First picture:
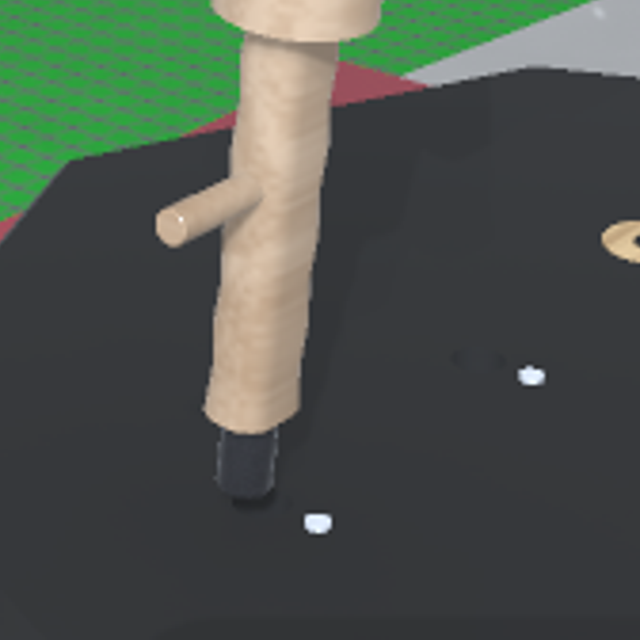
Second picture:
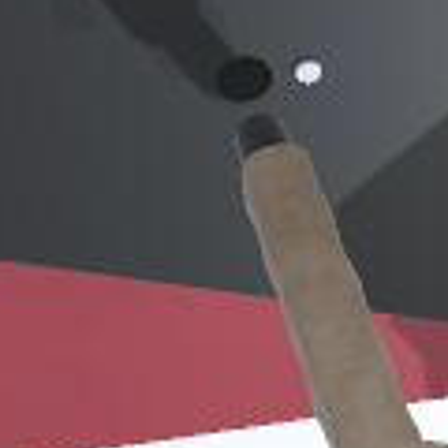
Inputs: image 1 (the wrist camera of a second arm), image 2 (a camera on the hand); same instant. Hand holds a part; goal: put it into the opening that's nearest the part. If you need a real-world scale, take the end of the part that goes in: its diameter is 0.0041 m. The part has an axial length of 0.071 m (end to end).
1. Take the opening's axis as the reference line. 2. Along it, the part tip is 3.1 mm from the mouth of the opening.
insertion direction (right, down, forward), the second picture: [-0.09, -0.60, 0.80]
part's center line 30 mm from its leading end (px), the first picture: (284, 108)
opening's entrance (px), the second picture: (244, 79)
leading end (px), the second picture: (259, 133)
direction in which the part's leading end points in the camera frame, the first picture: [-0.08, 0.96, 0.28]
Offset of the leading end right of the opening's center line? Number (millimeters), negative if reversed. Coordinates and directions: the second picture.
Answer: 0.3
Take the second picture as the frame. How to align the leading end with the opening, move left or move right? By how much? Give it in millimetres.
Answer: left, 0.3 mm
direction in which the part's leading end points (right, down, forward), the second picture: [-0.17, -0.57, 0.80]
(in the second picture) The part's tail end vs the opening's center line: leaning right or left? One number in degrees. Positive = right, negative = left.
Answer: 5
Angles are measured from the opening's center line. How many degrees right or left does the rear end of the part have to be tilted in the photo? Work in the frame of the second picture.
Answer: 5° left.
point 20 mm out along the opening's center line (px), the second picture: (282, 255)
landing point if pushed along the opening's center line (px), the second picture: (254, 108)
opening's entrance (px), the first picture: (262, 502)
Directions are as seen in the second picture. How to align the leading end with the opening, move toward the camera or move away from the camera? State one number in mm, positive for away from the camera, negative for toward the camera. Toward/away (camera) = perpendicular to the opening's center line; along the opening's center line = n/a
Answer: -3.1
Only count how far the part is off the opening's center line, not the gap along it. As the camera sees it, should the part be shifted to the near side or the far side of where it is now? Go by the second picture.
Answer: the near side
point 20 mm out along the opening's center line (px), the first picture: (267, 254)
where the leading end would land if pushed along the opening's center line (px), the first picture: (243, 521)
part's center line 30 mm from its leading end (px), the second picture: (363, 416)
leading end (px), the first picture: (243, 483)
